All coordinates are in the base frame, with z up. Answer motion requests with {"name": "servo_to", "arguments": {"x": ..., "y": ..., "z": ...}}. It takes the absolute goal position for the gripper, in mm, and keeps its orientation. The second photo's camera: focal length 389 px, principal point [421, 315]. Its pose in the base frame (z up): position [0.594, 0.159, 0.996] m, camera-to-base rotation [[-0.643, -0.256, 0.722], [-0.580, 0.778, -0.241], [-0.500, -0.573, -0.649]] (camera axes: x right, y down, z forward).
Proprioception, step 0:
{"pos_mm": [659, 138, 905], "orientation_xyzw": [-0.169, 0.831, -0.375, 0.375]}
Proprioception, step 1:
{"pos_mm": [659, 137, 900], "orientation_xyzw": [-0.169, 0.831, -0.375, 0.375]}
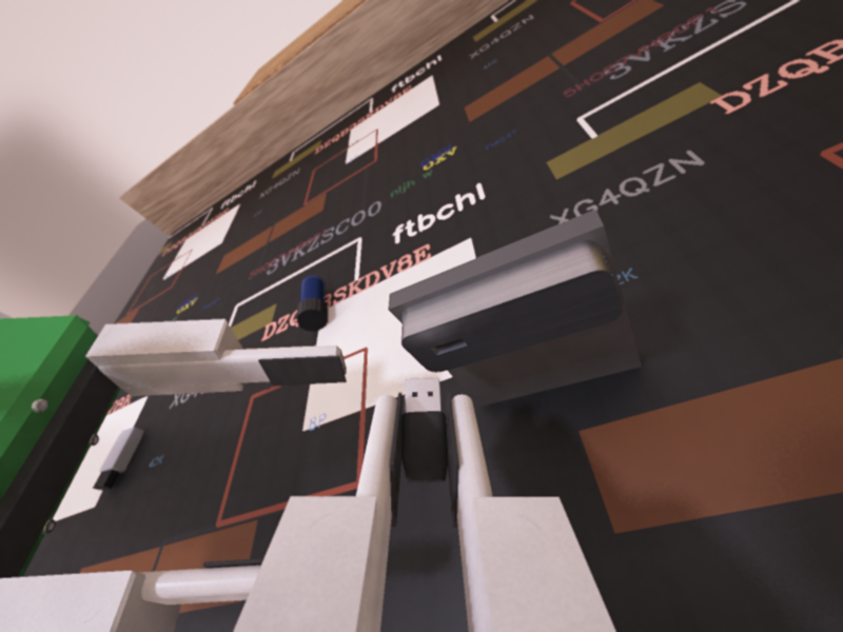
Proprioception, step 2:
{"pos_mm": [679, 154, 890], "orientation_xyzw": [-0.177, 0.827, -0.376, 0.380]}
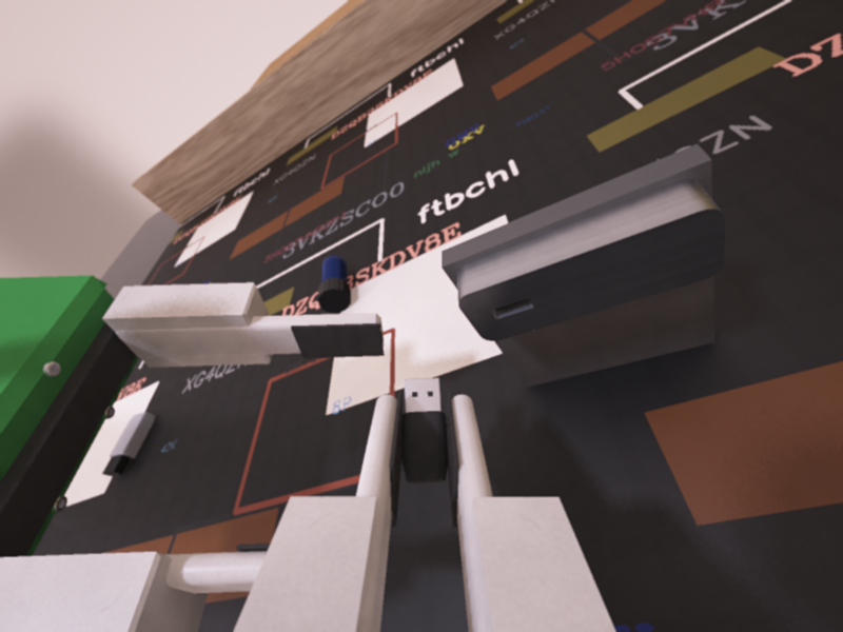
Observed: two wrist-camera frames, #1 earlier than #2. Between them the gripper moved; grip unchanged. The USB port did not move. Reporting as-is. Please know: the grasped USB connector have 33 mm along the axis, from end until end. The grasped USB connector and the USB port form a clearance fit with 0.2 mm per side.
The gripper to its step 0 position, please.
{"name": "servo_to", "arguments": {"x": 659, "y": 138, "z": 905}}
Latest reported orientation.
[-0.177, 0.827, -0.376, 0.380]
